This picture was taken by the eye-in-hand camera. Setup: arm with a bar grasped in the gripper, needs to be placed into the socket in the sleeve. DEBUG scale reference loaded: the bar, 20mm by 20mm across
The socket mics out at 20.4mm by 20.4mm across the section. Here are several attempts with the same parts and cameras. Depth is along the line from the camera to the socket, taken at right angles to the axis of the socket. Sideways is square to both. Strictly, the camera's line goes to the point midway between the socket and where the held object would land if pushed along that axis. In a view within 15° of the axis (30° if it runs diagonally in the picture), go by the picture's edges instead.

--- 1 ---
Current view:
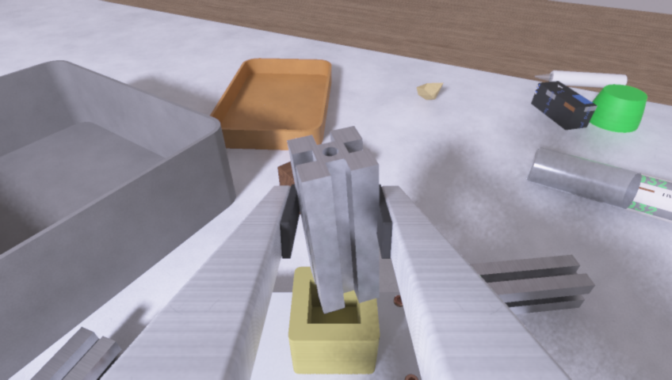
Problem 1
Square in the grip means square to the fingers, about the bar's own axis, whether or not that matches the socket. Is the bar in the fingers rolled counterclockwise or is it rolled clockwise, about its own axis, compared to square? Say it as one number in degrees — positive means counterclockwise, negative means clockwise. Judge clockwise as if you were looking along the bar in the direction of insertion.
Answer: 16.1
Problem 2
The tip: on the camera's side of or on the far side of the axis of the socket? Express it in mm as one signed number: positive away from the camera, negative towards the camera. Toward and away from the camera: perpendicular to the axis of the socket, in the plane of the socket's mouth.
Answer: -2.9
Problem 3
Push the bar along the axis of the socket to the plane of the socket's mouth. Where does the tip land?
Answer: (343, 307)
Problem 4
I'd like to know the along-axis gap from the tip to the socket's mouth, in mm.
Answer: 15.7 mm

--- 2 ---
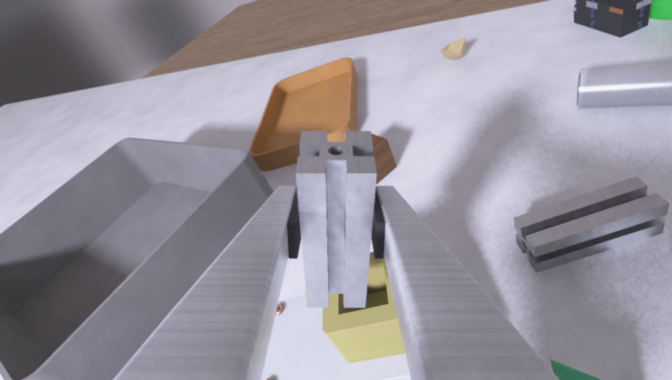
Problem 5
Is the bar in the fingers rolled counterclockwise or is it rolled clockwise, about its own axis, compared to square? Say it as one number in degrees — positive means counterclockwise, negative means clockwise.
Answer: 0.0
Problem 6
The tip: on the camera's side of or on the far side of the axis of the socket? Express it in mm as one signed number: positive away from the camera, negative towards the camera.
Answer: -6.1
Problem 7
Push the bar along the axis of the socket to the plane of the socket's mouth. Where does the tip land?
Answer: (352, 308)
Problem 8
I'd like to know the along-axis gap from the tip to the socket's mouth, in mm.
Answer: 17.3 mm

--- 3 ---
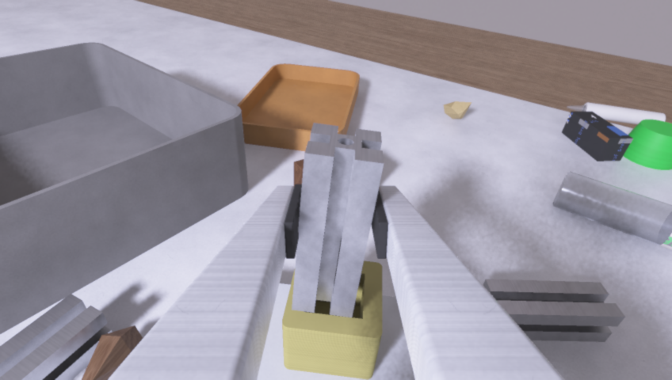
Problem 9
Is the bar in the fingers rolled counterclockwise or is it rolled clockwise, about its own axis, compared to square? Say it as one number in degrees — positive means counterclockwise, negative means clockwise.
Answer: -3.7
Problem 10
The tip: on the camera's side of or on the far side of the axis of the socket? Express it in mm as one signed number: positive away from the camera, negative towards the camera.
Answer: -3.3
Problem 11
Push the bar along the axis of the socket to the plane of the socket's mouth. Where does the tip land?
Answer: (324, 298)
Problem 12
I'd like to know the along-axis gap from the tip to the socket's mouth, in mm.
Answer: 4.1 mm

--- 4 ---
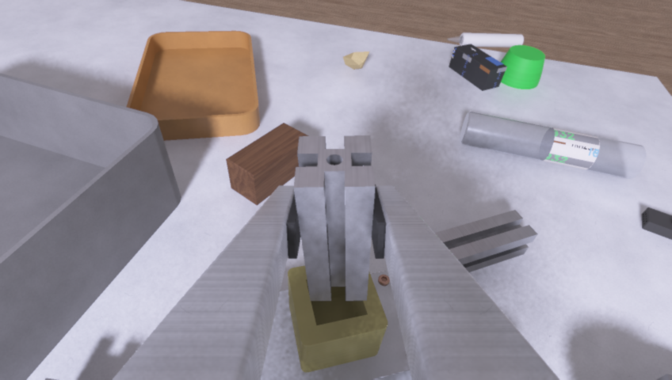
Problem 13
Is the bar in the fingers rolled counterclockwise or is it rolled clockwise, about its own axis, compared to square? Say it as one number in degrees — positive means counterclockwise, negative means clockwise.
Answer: -0.2
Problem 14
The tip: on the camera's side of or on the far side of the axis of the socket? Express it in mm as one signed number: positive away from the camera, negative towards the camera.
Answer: 0.0
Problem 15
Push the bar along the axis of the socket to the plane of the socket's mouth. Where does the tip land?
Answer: (335, 296)
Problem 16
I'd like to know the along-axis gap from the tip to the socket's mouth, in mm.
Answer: 15.0 mm

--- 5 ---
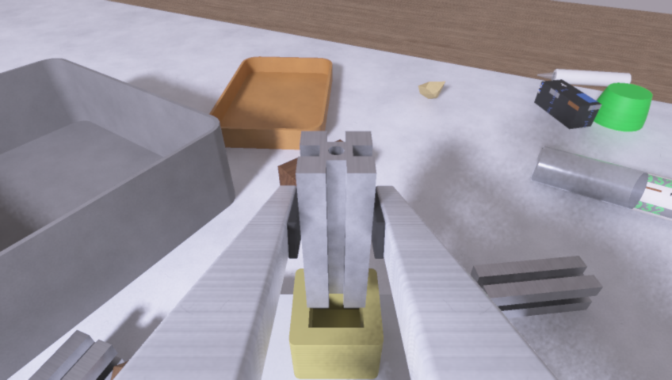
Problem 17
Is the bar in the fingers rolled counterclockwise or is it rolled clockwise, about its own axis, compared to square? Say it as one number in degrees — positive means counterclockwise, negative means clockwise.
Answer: 0.0
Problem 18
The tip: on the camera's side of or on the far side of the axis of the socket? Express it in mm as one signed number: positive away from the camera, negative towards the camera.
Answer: 0.0
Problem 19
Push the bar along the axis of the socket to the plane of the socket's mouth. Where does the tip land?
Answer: (336, 303)
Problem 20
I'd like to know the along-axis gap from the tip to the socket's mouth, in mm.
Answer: 12.6 mm

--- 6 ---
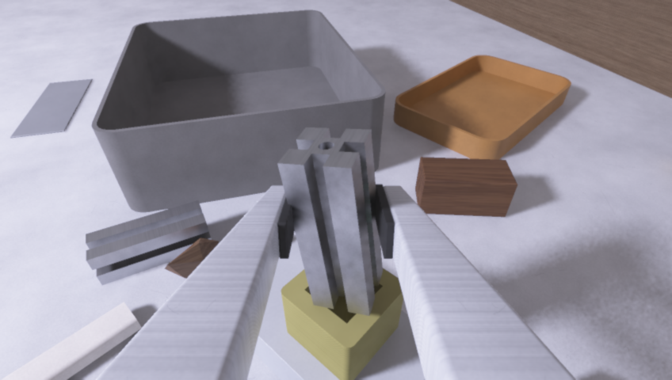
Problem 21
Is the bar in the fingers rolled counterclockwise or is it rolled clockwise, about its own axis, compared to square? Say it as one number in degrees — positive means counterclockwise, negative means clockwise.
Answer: -18.1
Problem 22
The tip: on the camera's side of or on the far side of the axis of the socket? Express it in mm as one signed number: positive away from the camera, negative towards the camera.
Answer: -1.7
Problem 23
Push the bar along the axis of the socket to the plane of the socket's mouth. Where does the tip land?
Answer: (349, 291)
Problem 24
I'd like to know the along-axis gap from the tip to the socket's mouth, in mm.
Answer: 2.7 mm

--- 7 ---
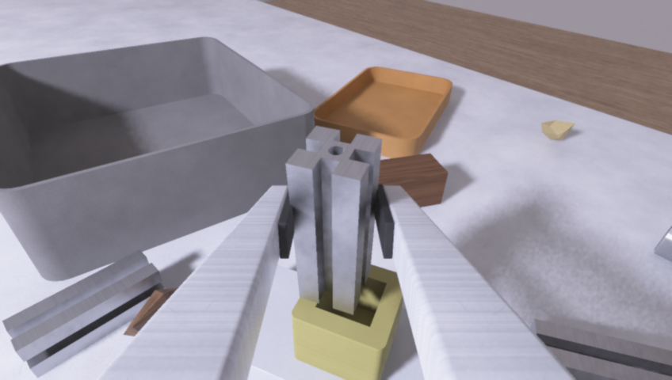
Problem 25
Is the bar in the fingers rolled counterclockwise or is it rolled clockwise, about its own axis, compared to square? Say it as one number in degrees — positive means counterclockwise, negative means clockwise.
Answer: -20.6
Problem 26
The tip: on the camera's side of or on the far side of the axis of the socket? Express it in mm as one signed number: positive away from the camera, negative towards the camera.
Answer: 2.2
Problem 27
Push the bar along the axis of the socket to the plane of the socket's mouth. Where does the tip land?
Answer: (335, 288)
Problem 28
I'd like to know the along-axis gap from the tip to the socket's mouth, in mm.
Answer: 3.1 mm

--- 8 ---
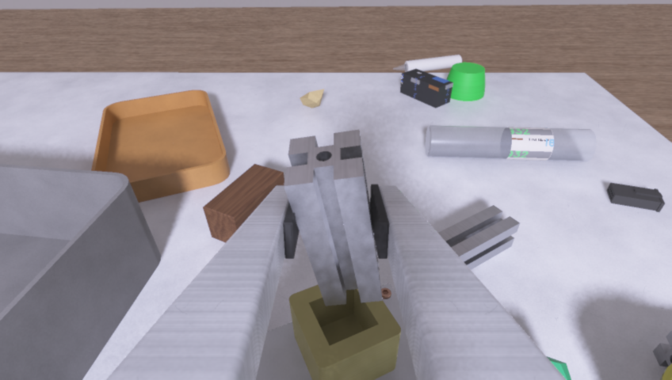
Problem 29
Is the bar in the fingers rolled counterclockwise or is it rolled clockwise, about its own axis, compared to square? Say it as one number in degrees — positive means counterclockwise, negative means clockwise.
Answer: 0.5
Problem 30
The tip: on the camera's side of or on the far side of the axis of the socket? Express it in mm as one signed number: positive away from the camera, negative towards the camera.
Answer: 3.2
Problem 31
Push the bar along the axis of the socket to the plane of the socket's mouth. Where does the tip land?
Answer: (352, 306)
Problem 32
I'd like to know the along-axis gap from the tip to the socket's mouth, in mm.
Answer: 16.7 mm
